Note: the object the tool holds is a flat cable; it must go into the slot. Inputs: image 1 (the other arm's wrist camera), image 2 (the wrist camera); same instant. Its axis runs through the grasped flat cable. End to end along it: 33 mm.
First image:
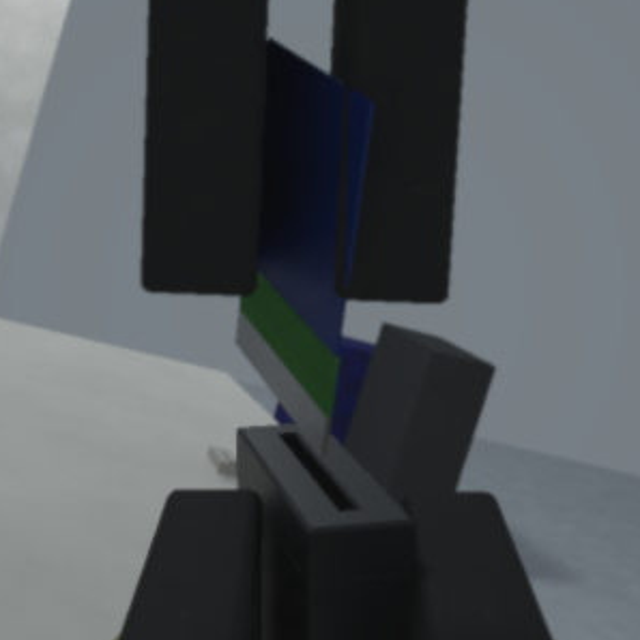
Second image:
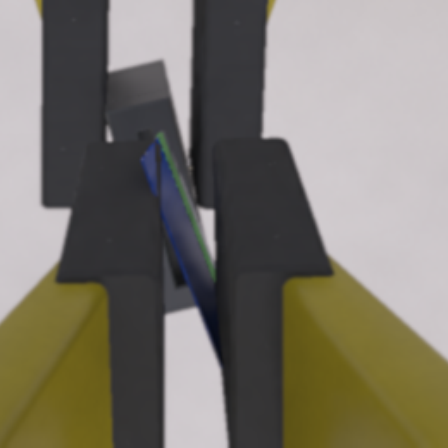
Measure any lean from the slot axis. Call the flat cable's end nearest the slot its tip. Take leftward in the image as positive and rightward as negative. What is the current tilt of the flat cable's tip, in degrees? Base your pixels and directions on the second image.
-5°
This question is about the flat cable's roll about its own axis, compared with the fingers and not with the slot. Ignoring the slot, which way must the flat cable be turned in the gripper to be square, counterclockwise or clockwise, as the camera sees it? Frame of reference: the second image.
It must be turned clockwise in the gripper.
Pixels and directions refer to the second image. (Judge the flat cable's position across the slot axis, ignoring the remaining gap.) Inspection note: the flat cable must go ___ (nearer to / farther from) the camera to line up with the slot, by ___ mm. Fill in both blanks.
Farther from, 2.9 mm
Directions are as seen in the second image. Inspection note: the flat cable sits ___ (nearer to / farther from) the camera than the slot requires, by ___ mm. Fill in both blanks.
Nearer to, 2.9 mm
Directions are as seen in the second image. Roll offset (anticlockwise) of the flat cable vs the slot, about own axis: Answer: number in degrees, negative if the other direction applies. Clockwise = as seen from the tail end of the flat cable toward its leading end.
8
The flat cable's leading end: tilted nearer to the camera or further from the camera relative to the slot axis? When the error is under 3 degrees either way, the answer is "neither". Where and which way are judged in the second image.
Further
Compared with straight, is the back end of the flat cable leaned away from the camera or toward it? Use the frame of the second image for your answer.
Toward the camera
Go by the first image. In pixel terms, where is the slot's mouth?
(315, 467)
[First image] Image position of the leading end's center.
(276, 394)
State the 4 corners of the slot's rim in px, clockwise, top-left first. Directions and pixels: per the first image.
(279, 433), (295, 432), (359, 508), (341, 510)
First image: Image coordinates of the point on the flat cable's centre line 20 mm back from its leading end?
(300, 202)
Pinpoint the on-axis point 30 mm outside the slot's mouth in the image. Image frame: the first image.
(317, 174)
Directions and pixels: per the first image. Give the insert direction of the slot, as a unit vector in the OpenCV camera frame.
[-0.01, 0.99, 0.17]
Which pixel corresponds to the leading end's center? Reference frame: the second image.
(193, 210)
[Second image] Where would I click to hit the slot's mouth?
(163, 210)
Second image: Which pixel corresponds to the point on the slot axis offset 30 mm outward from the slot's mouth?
(172, 305)
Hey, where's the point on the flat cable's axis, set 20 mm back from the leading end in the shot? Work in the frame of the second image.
(186, 239)
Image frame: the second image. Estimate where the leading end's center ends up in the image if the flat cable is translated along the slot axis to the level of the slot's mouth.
(189, 188)
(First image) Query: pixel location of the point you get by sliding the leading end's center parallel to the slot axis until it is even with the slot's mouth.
(276, 478)
